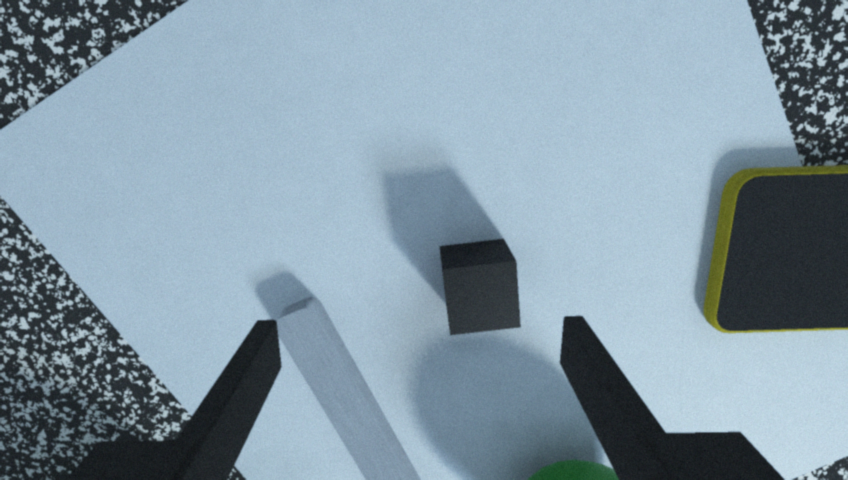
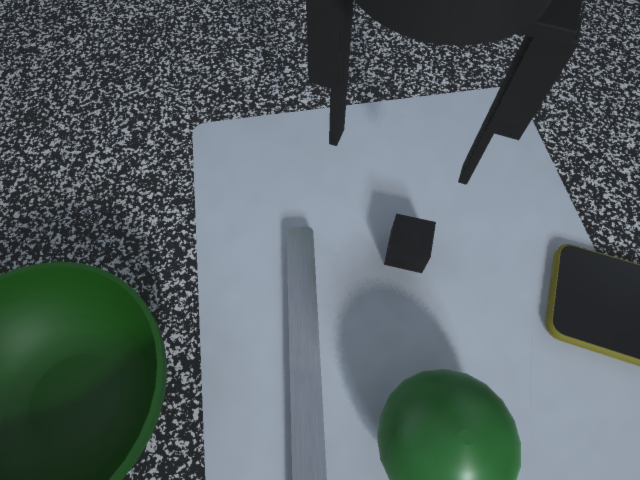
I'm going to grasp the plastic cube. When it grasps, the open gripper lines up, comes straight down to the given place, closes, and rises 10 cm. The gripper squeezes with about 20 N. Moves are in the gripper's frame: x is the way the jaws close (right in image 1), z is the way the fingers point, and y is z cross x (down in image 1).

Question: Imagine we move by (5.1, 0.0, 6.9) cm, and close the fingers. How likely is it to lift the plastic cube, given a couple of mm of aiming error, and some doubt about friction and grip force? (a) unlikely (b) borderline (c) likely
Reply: a

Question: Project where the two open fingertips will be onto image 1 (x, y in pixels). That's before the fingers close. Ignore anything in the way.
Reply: (460, 250) and (642, 248)

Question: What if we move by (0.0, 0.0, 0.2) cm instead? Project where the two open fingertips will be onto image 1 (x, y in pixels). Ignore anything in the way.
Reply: (282, 338) and (557, 334)

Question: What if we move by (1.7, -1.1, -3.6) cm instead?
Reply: (315, 392) and (718, 386)
